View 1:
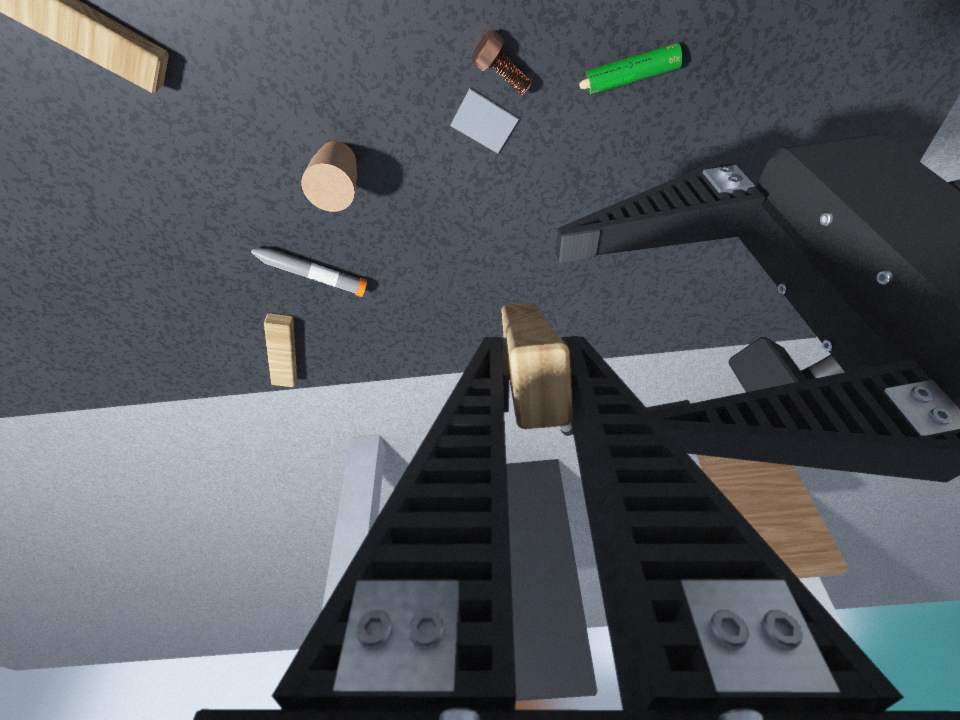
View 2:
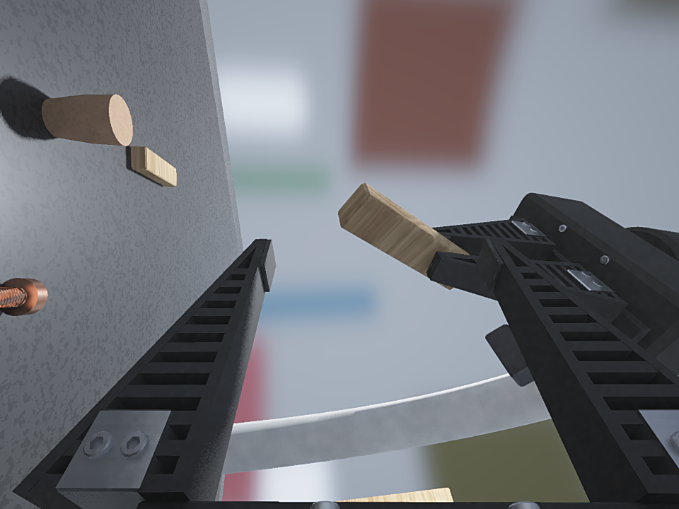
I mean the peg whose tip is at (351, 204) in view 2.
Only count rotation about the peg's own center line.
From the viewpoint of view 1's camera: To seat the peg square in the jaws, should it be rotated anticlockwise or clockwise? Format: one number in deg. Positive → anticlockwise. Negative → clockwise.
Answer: -4.8
